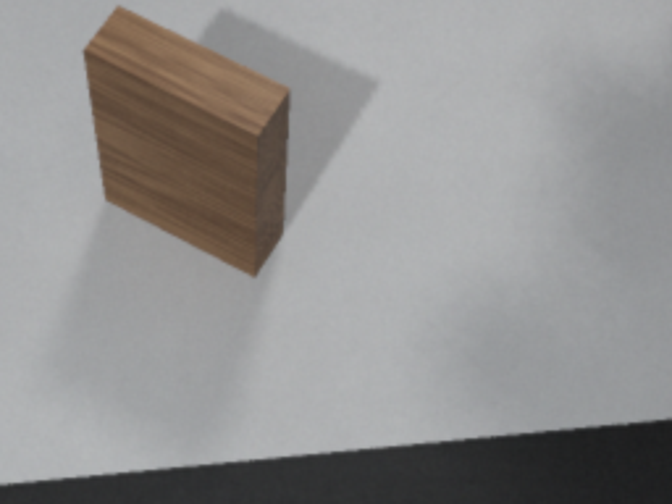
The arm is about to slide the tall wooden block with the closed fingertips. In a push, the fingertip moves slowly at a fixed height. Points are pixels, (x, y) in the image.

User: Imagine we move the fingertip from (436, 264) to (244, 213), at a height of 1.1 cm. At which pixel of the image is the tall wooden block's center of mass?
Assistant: (190, 148)

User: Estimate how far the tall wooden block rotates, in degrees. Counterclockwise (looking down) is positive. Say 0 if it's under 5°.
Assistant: 0
